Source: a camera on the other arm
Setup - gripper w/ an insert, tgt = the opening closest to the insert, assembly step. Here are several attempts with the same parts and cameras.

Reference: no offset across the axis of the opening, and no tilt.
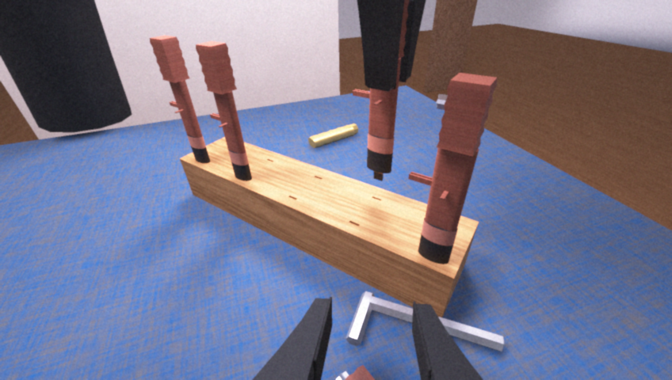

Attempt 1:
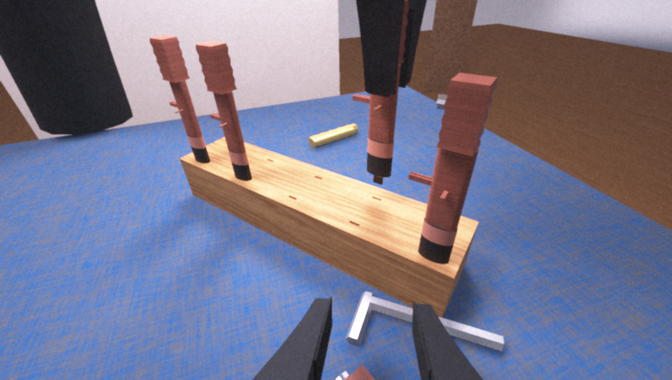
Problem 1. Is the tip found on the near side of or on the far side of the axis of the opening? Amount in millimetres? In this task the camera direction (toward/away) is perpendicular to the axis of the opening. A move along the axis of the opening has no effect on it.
0.0 mm
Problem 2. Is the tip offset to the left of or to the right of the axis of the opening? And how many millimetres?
0.0 mm
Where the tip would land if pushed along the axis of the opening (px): (376, 198)

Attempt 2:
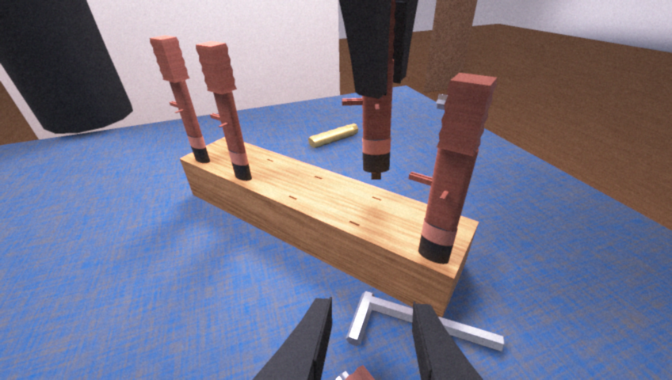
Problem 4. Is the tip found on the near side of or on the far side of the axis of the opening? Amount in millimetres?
Far side, 0.5 mm
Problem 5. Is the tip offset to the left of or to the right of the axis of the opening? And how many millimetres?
Left, 1.0 mm
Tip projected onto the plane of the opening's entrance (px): (374, 197)
